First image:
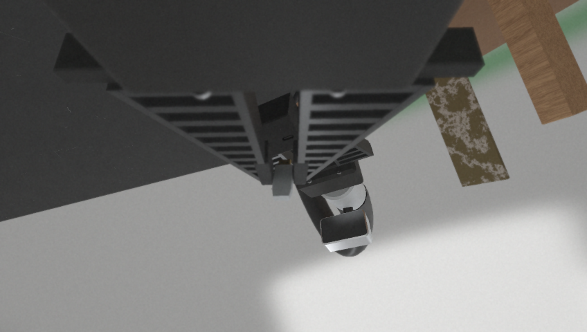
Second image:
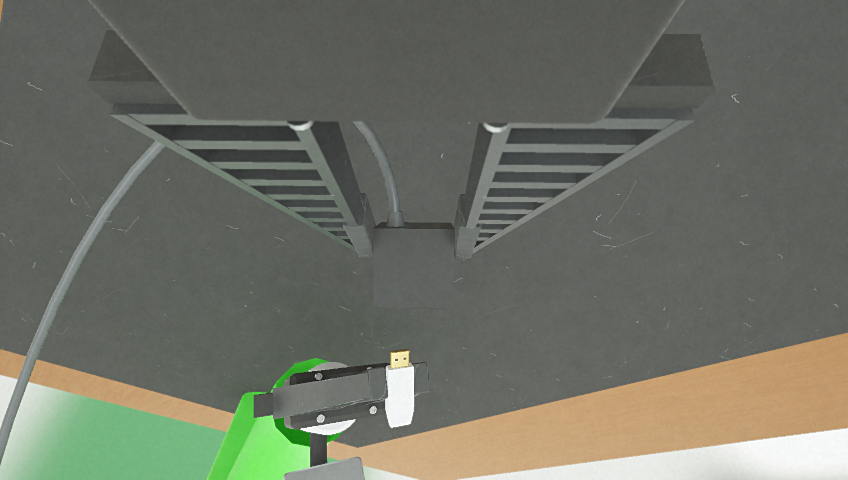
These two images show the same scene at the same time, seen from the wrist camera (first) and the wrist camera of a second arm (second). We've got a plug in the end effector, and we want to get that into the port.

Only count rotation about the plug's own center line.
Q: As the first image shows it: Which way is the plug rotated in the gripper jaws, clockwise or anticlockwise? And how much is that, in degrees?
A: 4° anticlockwise
